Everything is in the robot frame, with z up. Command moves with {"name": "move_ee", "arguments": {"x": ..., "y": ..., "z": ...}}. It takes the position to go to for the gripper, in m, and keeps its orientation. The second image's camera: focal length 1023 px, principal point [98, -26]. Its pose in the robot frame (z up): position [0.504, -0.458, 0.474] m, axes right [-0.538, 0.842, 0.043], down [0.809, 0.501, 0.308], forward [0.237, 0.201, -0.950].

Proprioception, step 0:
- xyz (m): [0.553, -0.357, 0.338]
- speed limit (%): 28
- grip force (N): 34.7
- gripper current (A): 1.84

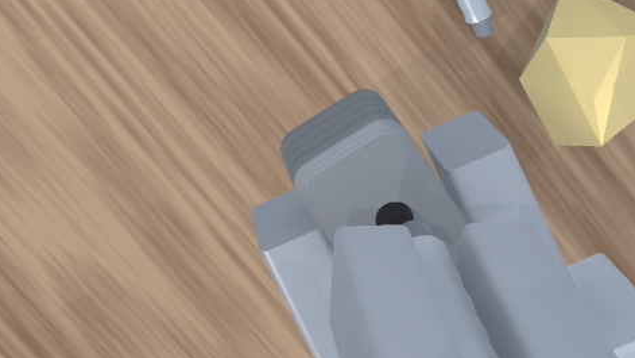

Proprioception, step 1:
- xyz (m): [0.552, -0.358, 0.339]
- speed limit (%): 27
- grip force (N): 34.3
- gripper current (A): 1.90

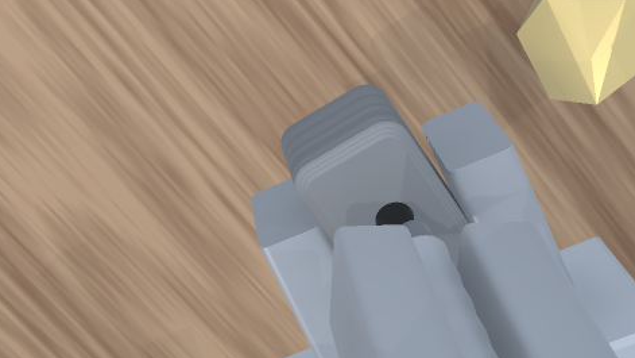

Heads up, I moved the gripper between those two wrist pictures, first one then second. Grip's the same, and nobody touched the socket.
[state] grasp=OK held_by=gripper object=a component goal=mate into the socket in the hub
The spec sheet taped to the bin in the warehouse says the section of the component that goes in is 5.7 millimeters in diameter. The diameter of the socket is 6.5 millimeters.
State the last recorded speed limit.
27%
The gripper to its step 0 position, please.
{"name": "move_ee", "arguments": {"x": 0.553, "y": -0.357, "z": 0.338}}
